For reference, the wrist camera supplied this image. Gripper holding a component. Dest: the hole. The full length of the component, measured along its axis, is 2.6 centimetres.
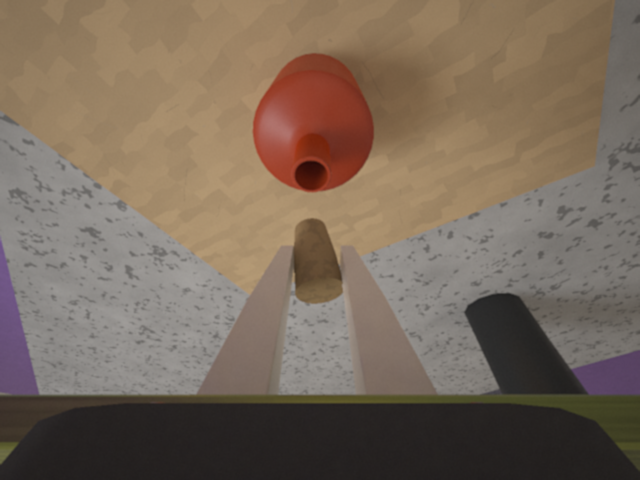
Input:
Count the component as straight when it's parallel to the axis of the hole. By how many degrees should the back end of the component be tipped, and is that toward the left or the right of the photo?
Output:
9°, toward the left.
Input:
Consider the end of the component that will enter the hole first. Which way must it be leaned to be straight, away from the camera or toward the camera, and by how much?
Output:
Away from the camera, 5°
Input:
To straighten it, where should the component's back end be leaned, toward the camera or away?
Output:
It should be leaned toward the camera.
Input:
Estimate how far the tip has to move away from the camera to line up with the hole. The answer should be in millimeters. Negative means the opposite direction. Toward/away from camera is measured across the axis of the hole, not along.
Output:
-5.8
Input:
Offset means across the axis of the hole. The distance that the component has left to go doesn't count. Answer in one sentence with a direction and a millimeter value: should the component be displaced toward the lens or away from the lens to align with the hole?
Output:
It should be displaced 5.8 mm toward the lens.
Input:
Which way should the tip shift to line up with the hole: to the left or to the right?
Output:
Left
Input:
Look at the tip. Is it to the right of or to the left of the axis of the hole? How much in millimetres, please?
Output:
Right, 0.9 mm
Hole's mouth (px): [311, 176]
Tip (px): [310, 229]
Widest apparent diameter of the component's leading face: 31 px
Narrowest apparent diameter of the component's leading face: 21 px
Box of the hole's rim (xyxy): [294, 160, 328, 190]
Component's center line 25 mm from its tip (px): [319, 289]
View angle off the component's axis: 47°
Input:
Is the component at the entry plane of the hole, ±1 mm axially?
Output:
No
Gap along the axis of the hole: 29.1 mm
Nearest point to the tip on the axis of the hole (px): [308, 216]
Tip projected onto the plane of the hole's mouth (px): [312, 187]
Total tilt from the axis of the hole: 10°
